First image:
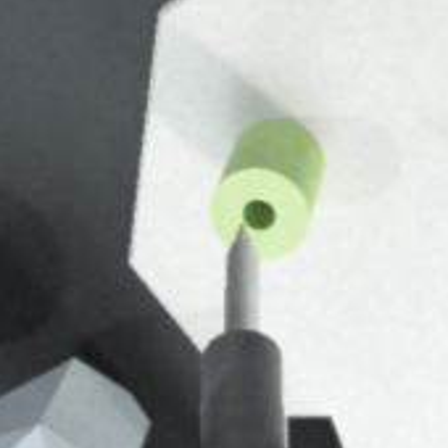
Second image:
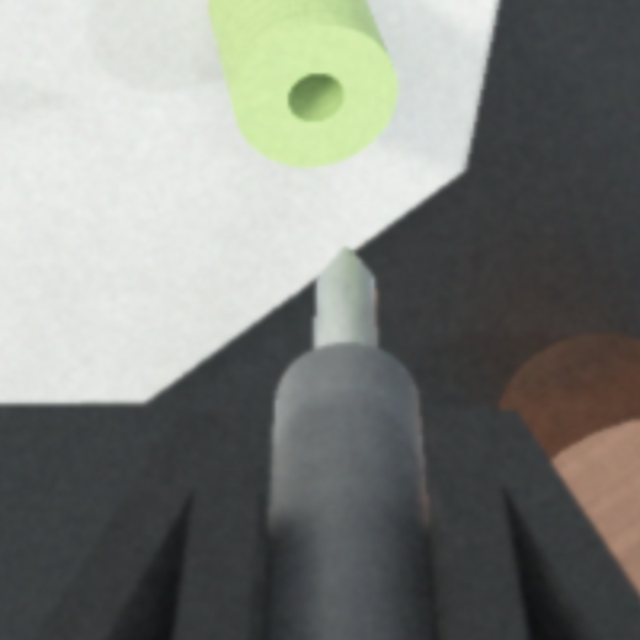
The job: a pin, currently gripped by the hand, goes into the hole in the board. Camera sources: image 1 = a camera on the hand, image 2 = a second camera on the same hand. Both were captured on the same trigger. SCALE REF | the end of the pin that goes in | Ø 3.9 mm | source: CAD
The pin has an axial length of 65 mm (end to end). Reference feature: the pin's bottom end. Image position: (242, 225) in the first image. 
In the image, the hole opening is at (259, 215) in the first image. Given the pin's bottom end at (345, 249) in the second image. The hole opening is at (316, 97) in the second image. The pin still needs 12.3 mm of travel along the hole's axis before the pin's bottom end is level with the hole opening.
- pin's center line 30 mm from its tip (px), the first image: (242, 414)
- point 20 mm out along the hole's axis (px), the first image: (229, 296)
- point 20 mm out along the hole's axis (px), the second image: (368, 258)
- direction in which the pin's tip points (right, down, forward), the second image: [0.02, -0.36, 0.93]
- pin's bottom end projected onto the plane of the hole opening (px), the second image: (315, 153)
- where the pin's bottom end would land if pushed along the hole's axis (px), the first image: (260, 178)
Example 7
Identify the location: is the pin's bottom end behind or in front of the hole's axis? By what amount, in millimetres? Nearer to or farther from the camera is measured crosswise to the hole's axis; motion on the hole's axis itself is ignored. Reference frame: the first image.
in front, 4.7 mm
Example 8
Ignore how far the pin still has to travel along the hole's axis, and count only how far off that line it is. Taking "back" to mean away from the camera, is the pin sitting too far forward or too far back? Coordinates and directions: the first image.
too far forward
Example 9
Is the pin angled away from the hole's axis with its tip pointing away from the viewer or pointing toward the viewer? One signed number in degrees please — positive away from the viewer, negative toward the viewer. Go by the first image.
-8
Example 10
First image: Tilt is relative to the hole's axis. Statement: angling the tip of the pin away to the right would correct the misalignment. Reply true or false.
true
